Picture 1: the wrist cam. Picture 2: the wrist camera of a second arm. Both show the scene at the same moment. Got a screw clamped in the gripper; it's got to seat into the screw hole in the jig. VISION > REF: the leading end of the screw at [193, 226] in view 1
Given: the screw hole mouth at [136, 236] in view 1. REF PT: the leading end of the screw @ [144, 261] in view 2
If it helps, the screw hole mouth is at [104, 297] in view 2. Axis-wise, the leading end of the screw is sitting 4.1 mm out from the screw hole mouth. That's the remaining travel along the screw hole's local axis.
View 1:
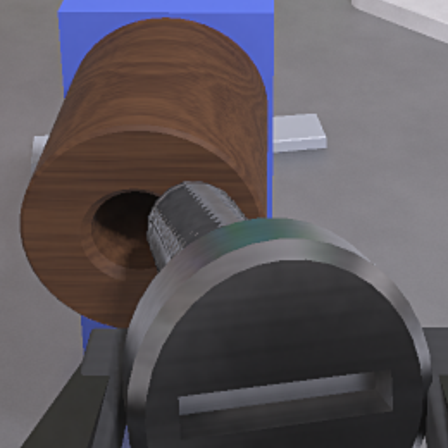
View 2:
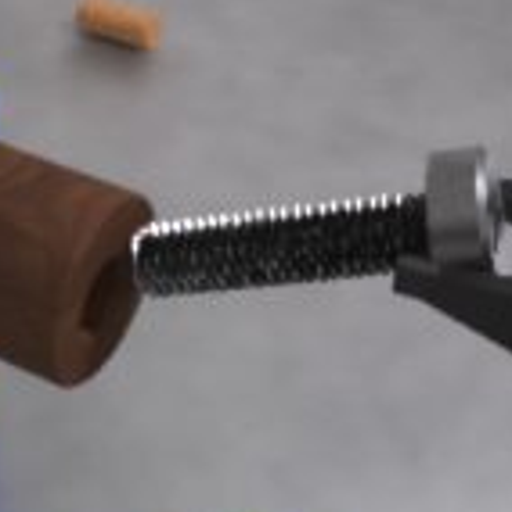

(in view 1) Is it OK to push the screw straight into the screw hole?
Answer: Not yet. Swing the screw's back end 8° left and 25° away from the camera, pivoting on its tip. Move the screw 11.6 mm left and 7.8 mm away from the camera. Then guide it straight in.
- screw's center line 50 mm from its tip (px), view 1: [231, 298]
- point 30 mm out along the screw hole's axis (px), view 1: [114, 335]
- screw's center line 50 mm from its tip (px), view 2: [331, 241]
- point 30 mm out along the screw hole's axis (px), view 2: [208, 340]
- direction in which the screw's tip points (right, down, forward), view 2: [-0.87, 0.11, 0.48]
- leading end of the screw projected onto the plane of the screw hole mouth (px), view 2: [131, 256]
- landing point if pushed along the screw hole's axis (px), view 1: [194, 215]
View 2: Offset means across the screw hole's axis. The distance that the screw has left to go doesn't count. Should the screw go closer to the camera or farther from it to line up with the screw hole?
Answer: Closer
